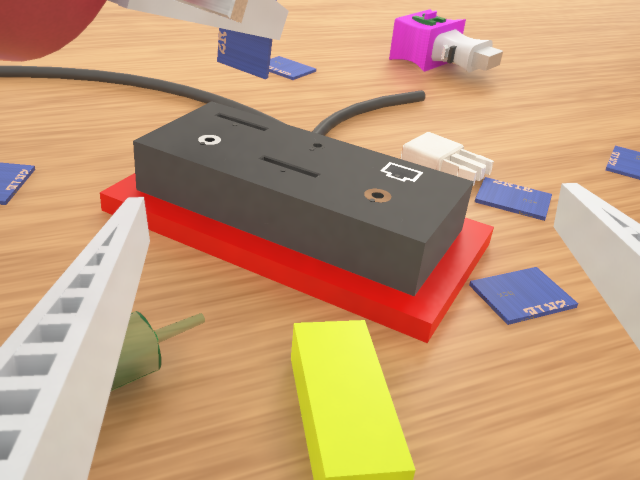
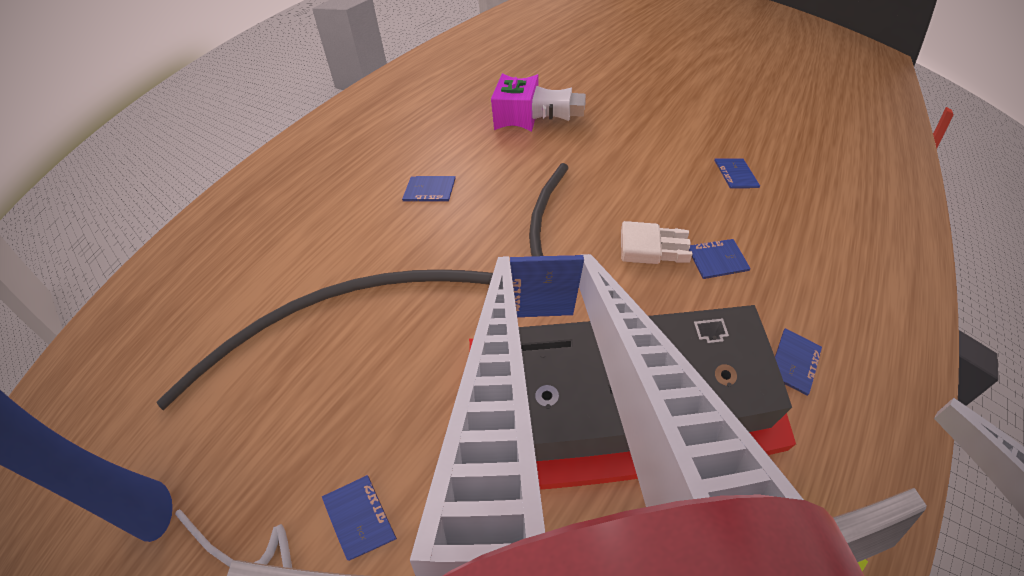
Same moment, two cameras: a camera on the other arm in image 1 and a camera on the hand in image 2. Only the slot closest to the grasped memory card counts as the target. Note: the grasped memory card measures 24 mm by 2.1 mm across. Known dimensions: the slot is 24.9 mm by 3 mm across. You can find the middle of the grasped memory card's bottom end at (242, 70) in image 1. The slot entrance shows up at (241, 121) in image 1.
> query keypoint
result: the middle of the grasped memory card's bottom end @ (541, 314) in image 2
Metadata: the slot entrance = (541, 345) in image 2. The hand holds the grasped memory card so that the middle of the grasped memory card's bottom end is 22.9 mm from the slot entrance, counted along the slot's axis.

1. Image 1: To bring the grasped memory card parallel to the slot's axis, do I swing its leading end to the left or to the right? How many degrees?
3° right
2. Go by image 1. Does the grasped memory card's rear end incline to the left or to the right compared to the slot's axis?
right
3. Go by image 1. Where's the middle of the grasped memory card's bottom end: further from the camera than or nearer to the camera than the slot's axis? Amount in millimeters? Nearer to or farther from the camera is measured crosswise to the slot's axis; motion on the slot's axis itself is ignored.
0.1 mm nearer
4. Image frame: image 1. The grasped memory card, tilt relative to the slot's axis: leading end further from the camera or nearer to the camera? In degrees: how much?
3° further
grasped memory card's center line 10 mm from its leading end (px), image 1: (244, 46)
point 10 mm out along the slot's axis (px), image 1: (241, 99)
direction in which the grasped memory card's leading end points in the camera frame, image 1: [-0.14, 0.80, 0.58]
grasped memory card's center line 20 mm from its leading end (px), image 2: (544, 281)
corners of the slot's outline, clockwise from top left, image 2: (511, 345), (571, 340), (572, 346), (512, 351)
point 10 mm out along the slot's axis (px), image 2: (541, 332)
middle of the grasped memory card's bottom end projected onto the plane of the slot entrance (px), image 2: (541, 346)
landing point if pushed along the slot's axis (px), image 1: (240, 121)
